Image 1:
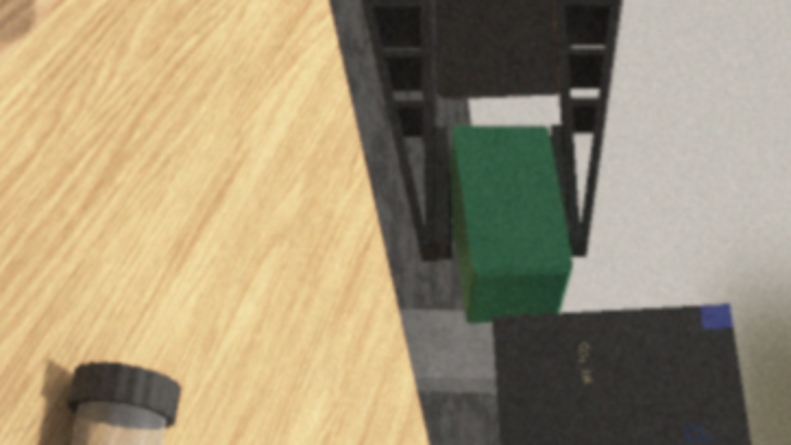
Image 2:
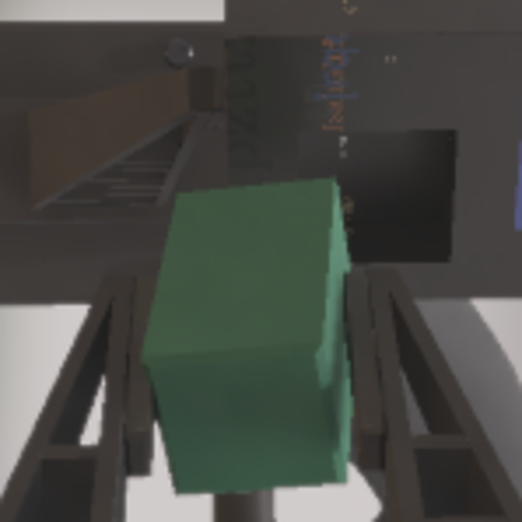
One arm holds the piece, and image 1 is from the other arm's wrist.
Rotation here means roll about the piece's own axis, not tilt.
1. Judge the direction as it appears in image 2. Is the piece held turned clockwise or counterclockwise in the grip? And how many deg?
Counterclockwise, 8°
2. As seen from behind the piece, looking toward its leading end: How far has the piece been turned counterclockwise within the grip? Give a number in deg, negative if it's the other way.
8
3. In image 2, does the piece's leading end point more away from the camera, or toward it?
Away
